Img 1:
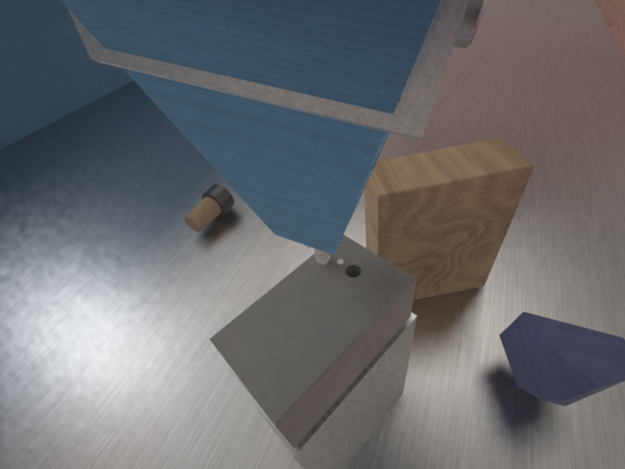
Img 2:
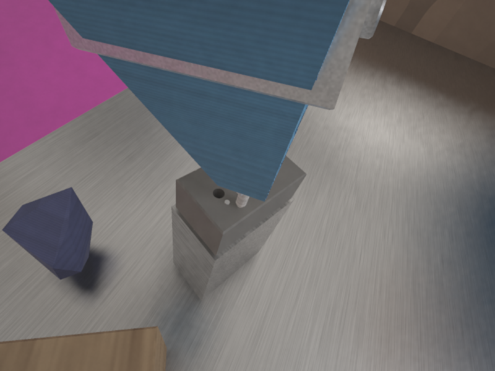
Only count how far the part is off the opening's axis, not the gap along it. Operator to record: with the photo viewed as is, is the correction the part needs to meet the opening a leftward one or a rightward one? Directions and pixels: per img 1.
Rightward
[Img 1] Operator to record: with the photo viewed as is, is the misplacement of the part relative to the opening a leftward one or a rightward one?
Leftward
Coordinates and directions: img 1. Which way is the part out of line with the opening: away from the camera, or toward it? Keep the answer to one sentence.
It is out of line away from the camera.
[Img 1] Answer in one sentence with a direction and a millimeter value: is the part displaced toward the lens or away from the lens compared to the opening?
It is displaced 4.8 mm away from the lens.
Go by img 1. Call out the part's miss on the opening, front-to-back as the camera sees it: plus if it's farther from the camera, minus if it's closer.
+4.8 mm
